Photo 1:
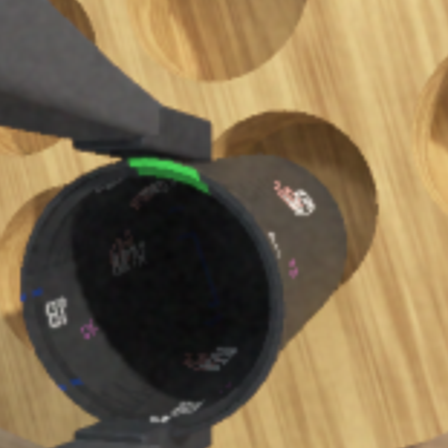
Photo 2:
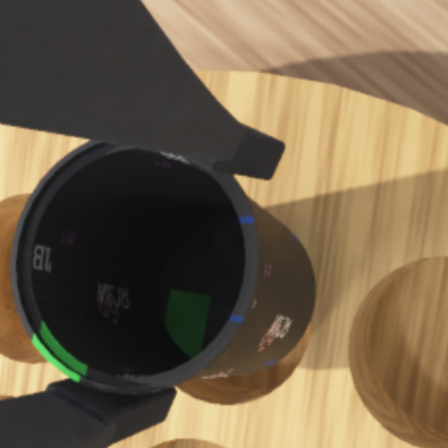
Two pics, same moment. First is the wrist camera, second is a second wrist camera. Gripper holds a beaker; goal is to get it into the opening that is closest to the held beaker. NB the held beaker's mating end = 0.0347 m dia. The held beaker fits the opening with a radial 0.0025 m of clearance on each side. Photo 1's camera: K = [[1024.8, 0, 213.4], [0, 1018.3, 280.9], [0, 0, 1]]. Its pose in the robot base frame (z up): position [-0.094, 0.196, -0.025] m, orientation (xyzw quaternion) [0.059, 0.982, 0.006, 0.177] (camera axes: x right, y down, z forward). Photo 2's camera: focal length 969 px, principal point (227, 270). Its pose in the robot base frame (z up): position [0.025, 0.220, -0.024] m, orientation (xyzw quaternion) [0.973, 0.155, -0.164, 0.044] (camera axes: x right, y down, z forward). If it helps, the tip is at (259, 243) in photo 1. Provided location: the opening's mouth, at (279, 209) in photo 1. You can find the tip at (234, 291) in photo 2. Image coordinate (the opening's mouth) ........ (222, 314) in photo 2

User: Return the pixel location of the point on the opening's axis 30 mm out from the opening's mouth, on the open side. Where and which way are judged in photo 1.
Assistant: (228, 203)

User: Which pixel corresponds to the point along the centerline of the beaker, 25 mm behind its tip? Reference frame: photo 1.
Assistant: (217, 264)

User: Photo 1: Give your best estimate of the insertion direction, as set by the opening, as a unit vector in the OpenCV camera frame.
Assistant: [0.35, -0.03, 0.94]

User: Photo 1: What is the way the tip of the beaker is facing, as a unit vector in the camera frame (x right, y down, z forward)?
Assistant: [0.32, -0.18, 0.93]

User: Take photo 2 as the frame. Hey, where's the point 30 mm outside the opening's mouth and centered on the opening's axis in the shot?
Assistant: (168, 326)

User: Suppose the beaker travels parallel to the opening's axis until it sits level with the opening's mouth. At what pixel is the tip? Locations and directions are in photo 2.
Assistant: (243, 290)

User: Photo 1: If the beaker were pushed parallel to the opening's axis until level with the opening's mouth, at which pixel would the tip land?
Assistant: (268, 243)

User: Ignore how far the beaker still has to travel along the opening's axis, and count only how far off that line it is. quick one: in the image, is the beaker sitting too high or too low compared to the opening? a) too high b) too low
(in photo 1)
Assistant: b

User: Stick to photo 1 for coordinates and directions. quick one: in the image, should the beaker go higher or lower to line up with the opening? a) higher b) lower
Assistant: a

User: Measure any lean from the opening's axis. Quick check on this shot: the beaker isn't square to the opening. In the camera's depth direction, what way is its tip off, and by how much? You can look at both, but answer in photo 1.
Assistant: Away from the camera, 1.7°

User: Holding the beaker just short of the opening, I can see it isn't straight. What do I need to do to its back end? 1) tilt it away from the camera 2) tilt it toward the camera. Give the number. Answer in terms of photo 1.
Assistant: 1

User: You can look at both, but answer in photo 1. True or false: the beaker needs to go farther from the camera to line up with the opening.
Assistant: False

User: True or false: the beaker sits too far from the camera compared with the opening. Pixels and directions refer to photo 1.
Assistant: True

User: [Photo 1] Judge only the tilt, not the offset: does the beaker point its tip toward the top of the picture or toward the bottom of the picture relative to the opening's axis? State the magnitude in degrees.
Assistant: 8.4° up

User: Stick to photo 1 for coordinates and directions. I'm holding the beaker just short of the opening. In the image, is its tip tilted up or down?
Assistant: Up
